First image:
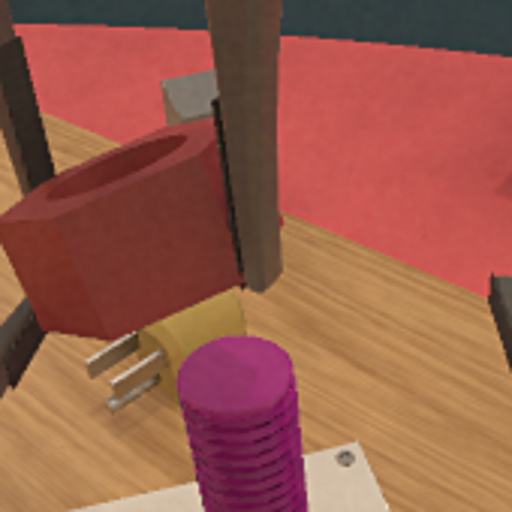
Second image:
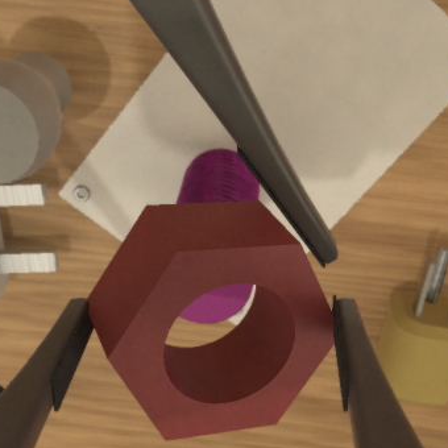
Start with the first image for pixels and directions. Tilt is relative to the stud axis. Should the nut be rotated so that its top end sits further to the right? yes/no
yes
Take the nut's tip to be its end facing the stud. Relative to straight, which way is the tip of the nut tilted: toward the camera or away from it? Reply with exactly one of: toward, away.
toward
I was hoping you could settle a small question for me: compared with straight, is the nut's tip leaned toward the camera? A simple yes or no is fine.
Yes
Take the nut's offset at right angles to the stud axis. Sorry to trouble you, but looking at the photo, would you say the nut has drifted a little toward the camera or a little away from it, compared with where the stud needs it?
toward
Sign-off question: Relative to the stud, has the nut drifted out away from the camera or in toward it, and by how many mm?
In toward the camera, 7.6 mm
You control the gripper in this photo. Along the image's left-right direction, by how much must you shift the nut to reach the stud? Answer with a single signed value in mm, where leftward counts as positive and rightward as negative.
-9.6 mm
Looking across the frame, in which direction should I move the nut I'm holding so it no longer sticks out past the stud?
To the right.
